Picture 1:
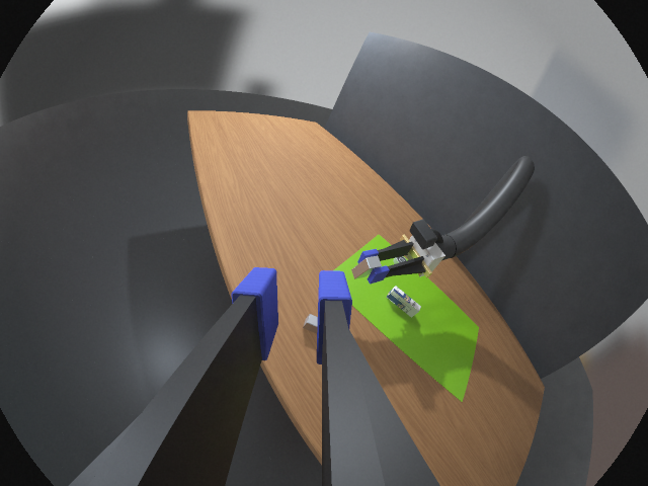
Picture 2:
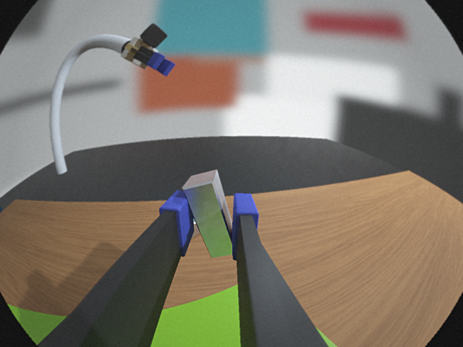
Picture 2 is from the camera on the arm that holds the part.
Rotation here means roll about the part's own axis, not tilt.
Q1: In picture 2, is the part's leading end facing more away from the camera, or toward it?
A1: Away
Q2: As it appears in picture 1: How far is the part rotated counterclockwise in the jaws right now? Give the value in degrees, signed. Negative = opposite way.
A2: -16
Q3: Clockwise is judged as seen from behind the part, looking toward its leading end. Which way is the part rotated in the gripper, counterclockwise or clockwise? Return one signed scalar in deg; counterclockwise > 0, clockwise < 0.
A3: 16
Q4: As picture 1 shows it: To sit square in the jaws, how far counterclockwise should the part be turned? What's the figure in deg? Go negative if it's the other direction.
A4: 16
